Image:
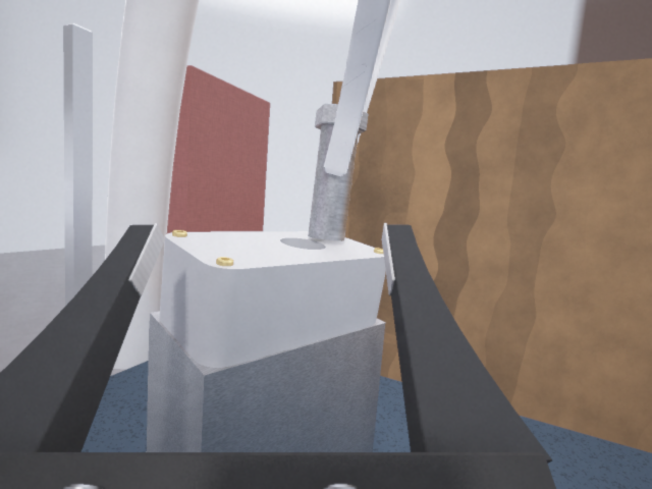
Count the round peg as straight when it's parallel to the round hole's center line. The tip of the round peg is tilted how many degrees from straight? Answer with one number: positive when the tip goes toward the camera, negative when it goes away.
+7.0°
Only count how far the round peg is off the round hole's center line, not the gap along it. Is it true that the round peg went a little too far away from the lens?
Yes
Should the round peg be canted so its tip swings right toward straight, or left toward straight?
Left
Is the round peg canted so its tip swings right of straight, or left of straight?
Right
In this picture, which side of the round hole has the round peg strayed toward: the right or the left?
It has strayed toward the right.
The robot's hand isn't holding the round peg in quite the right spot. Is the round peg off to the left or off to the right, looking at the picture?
It's off to the right.
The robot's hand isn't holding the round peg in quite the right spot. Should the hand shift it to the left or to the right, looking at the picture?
It should shift it to the left.
